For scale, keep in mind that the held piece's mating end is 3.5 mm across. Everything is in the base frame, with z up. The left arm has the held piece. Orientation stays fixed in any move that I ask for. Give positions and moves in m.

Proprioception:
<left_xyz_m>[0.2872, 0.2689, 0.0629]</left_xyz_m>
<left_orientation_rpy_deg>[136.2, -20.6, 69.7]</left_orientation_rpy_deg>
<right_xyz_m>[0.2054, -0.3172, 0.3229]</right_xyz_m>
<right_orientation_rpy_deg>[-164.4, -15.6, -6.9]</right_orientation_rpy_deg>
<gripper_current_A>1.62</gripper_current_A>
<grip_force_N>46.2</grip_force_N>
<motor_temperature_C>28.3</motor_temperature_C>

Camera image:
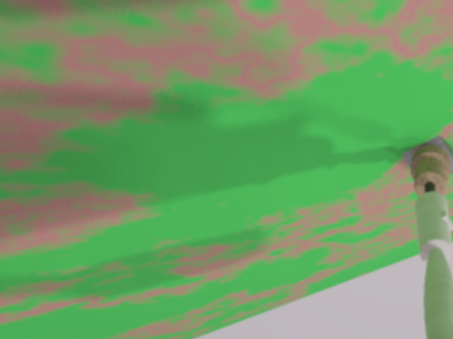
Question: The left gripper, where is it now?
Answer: [0.2872, 0.2689, 0.0629]
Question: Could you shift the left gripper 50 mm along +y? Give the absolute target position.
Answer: [0.2872, 0.3189, 0.0629]
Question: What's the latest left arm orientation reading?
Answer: [136.2, -20.6, 69.7]
